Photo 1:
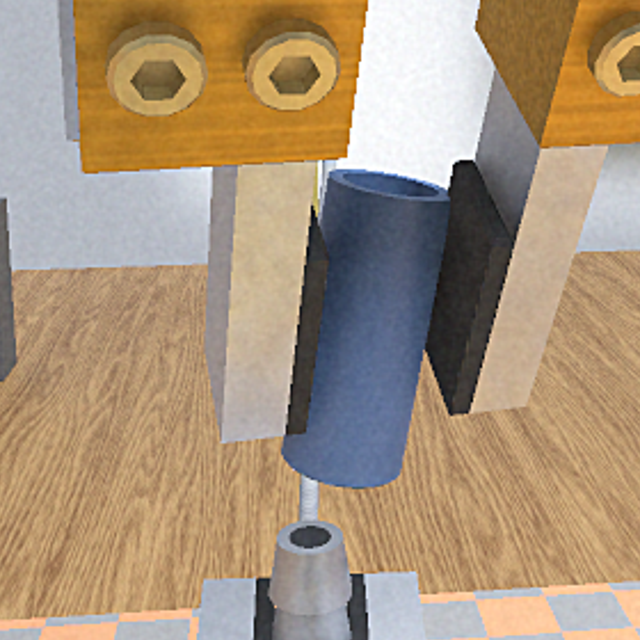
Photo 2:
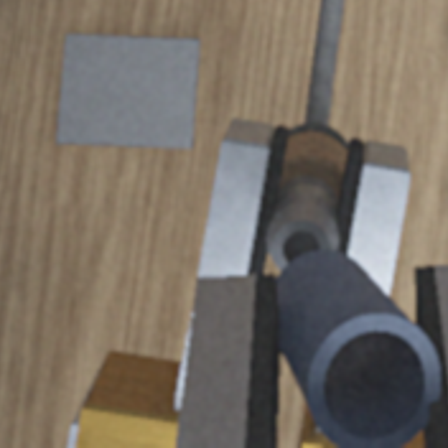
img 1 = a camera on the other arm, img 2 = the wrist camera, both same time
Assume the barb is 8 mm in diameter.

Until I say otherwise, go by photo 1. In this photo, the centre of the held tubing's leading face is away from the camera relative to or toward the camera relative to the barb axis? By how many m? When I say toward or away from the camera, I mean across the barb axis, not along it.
Toward, 0.0030 m
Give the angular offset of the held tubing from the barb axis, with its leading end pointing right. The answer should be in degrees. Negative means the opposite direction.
-10
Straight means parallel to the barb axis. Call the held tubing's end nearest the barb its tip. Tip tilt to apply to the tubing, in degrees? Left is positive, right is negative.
-10°
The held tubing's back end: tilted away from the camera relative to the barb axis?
Yes
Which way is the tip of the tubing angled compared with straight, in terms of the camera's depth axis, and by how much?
Toward the camera, 2°
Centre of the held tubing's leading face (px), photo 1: (340, 461)
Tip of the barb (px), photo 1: (310, 536)
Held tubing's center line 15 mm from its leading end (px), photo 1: (369, 303)
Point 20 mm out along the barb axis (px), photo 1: (307, 337)
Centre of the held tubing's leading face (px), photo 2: (321, 305)
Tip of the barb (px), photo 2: (301, 249)
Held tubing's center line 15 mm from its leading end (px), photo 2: (349, 347)
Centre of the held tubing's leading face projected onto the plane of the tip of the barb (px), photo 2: (322, 283)
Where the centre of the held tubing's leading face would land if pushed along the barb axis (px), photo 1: (341, 553)
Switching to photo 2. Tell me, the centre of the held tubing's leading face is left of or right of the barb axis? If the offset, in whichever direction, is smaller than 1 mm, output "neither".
Right
